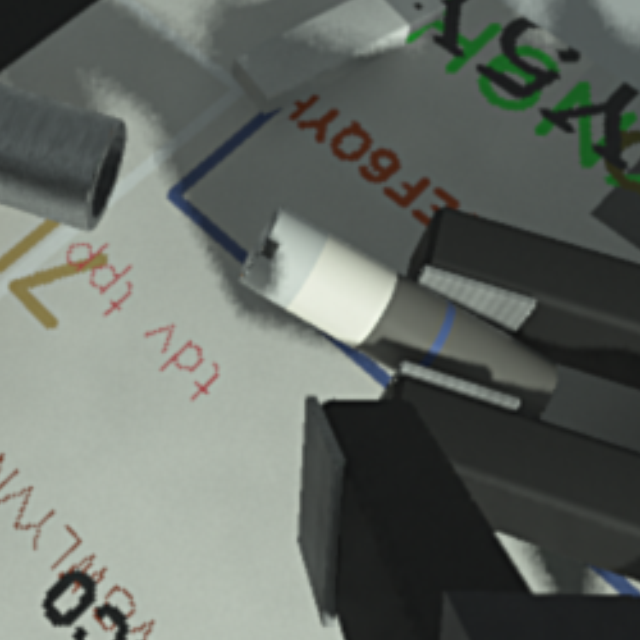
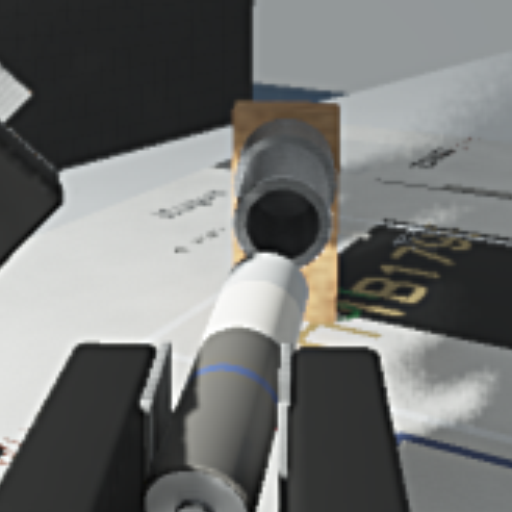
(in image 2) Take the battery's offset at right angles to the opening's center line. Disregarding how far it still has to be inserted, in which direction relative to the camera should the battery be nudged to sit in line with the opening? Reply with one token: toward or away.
toward

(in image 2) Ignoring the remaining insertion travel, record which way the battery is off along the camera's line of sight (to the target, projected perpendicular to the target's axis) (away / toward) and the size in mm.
Away, 3 mm

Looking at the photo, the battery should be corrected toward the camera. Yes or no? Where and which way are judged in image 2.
Yes

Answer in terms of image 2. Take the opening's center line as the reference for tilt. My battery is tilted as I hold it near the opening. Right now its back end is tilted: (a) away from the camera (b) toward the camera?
a

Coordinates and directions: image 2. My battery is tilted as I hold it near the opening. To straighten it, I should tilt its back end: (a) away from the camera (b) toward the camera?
b

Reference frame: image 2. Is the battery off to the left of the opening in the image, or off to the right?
It's off to the left.

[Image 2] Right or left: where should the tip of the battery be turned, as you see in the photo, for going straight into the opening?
left

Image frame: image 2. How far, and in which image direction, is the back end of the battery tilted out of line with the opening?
7° to the left
